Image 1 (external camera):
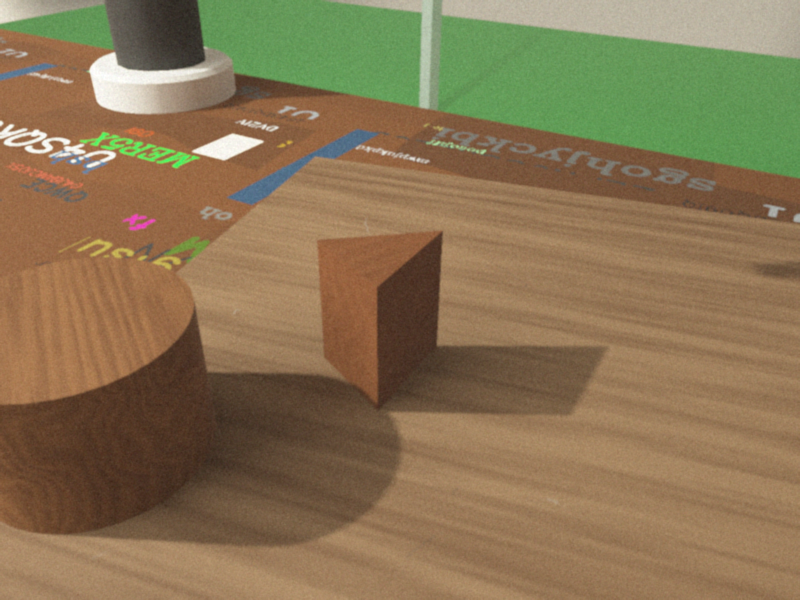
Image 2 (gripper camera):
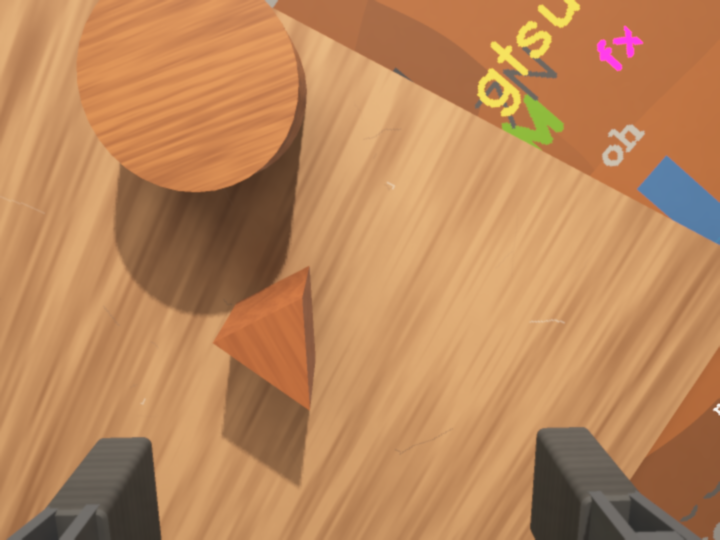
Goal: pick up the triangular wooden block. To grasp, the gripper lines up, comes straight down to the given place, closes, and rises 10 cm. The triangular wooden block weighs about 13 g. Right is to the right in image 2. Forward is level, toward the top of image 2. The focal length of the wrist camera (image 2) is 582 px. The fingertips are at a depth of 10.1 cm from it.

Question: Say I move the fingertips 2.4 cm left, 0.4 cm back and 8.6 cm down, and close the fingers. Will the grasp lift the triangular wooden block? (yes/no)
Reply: yes

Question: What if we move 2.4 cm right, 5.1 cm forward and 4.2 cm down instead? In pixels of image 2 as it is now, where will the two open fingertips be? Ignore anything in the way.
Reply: (303, 174) and (591, 171)

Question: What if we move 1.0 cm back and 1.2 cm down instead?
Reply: (180, 500) and (510, 491)

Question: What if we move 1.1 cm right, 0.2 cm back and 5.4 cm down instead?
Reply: (264, 372) and (508, 367)

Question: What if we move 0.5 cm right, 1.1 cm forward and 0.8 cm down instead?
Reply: (195, 409) and (549, 401)
